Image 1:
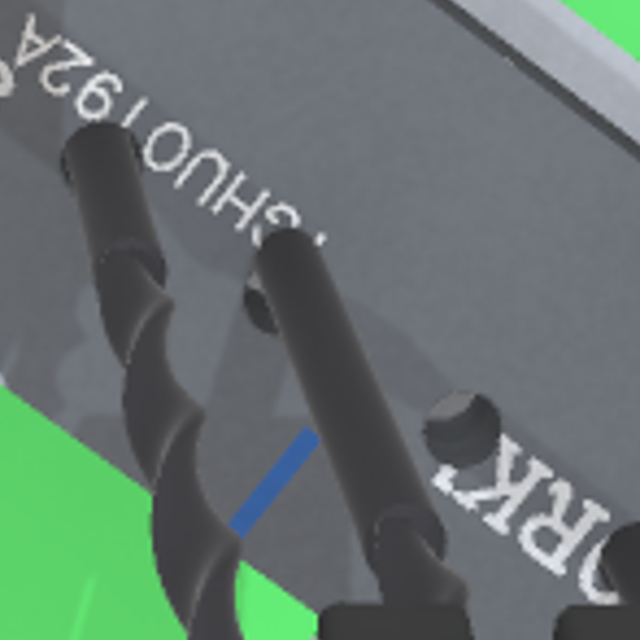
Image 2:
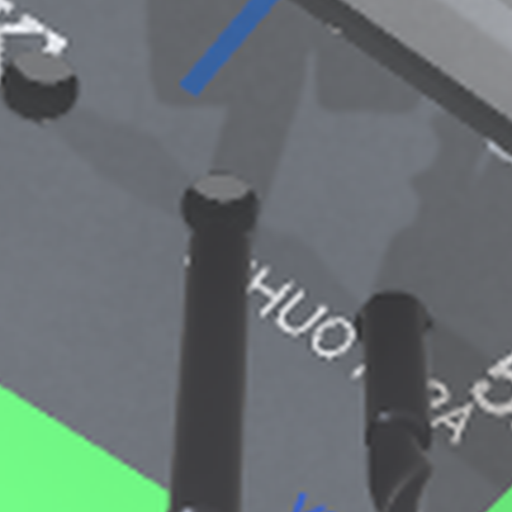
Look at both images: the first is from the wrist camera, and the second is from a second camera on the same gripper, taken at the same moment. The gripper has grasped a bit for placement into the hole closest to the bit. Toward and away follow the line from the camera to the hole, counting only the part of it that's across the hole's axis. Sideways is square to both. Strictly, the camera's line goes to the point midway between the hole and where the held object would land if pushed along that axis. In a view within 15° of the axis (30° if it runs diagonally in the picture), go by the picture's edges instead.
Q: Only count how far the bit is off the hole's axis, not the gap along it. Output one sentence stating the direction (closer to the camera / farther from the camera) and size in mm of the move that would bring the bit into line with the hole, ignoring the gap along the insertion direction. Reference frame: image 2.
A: Move it 2.5 mm closer to the camera.

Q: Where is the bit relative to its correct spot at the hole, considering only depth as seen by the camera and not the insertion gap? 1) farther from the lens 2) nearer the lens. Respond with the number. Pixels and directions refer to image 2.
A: 1

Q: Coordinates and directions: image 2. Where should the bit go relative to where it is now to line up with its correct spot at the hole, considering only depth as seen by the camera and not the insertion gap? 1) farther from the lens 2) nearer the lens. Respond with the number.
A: 2

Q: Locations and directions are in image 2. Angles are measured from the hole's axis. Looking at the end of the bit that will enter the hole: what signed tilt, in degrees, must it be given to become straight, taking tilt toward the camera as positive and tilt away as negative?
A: -2.1°
